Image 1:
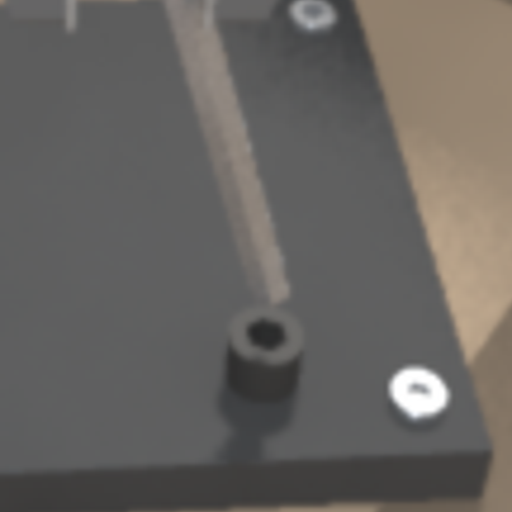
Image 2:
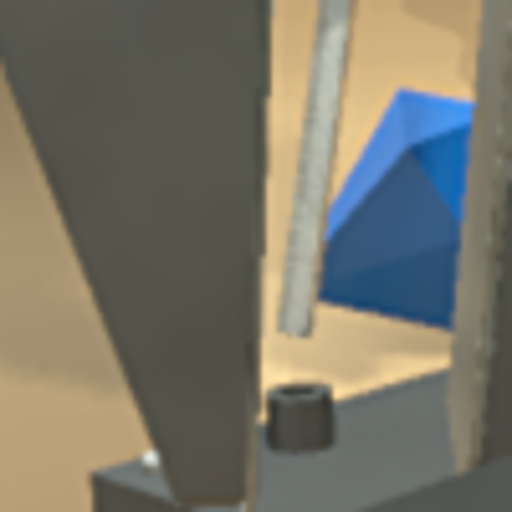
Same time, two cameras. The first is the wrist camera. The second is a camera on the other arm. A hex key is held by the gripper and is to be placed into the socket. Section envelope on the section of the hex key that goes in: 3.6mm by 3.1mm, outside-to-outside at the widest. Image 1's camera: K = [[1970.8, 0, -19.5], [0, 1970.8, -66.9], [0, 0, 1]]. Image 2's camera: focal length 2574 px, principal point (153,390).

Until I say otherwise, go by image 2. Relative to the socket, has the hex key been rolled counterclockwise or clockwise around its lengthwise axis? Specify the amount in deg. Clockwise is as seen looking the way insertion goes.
Unclear from this view: somewhere between 30 deg clockwise and 4 deg counterclockwise. A closer look or another angle would help.
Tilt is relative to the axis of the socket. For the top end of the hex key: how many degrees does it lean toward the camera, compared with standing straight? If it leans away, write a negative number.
-9°
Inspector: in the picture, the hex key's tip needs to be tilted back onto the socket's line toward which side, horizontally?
Right
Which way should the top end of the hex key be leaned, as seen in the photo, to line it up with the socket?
Left
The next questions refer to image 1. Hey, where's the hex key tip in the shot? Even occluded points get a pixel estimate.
(271,292)
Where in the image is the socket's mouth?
(266,334)
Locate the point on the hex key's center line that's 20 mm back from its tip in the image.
(224,131)
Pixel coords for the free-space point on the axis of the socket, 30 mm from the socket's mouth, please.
(296,79)
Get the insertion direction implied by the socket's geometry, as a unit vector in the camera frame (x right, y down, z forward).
[0.01, 0.79, 0.61]
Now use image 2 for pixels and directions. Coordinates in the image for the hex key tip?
(293,334)
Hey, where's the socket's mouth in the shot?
(297,390)
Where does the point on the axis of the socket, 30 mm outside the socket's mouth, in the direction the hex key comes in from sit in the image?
(273,80)
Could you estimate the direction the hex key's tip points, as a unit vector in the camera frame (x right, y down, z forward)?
[-0.13, 0.99, 0.12]
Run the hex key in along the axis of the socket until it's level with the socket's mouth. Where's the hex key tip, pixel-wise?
(298,390)
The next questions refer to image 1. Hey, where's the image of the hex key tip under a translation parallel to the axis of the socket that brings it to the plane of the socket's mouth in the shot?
(266,334)
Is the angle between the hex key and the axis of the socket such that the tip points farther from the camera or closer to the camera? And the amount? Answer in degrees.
4 deg farther
